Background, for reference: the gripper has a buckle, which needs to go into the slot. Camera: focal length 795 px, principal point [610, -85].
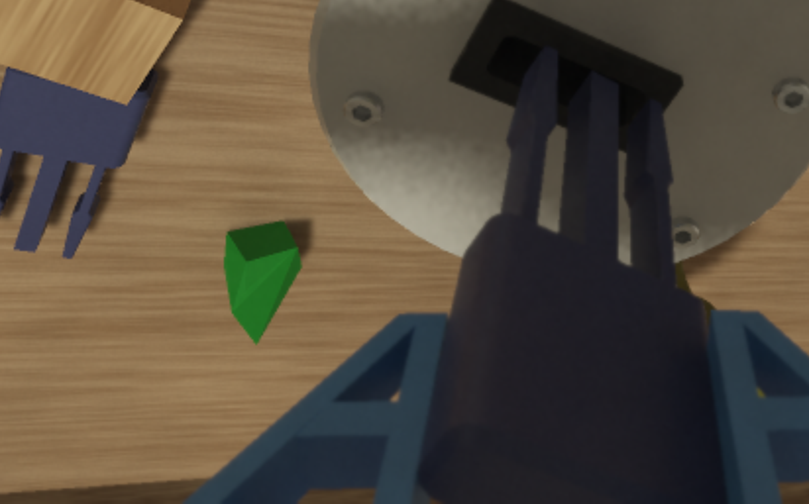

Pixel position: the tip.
[593, 90]
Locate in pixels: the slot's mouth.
[566, 82]
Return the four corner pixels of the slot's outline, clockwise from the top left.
[506, 32], [648, 93], [623, 129], [483, 71]
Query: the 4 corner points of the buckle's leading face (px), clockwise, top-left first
[545, 44], [662, 104], [639, 134], [523, 77]
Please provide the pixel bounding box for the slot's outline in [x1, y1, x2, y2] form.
[483, 32, 648, 129]
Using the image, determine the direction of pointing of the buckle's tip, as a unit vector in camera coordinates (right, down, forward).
[0.01, -0.41, 0.91]
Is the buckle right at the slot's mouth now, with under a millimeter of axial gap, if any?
yes
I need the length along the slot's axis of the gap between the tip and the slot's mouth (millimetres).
0.6
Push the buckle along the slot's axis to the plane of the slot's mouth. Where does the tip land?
[593, 88]
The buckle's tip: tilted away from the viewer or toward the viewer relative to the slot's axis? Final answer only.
away
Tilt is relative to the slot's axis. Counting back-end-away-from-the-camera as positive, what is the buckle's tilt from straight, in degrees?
-2 degrees
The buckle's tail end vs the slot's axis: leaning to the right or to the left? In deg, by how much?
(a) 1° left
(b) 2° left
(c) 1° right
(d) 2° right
b
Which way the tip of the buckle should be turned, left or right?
It should be turned to the left.
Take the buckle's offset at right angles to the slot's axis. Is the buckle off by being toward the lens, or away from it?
Away from the lens, 0.9 mm.
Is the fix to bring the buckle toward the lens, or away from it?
Toward the lens, 0.9 mm.
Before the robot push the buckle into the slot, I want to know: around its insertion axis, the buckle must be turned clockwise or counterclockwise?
Counterclockwise
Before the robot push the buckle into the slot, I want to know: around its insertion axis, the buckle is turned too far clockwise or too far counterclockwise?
Too far clockwise
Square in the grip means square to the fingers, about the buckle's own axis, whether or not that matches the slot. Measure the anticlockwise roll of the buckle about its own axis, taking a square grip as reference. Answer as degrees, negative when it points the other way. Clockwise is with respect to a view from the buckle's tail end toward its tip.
-30
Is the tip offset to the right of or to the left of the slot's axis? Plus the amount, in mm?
3.6 mm right
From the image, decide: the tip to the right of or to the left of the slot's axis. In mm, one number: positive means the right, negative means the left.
+3.6
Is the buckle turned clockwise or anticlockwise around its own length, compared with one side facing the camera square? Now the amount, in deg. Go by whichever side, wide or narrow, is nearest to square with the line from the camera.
29° clockwise
